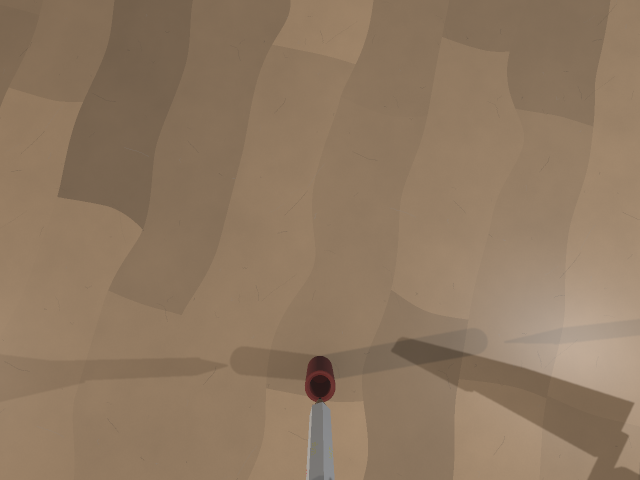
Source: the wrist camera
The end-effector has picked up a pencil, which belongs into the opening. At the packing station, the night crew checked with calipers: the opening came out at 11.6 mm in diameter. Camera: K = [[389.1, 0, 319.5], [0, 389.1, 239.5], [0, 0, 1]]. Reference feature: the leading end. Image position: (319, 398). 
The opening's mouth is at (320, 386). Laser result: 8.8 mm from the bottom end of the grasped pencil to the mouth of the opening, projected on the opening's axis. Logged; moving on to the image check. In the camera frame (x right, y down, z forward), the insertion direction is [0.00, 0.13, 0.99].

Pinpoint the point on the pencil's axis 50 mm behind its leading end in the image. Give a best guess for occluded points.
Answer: (319, 451)
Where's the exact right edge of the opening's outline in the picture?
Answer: (331, 386)
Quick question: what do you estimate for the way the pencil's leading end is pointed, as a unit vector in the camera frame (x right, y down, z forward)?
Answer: [0.00, 0.00, 1.00]
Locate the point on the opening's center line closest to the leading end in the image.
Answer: (320, 390)
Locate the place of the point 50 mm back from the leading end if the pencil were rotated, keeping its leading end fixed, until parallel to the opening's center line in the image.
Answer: (320, 433)
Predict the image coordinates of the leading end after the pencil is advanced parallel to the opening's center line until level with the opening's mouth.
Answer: (319, 394)
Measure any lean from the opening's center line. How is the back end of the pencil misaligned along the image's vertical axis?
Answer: Tilted down
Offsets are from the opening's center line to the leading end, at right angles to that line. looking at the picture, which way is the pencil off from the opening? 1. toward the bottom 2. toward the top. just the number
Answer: 1
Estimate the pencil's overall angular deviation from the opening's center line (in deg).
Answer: 7.6 deg
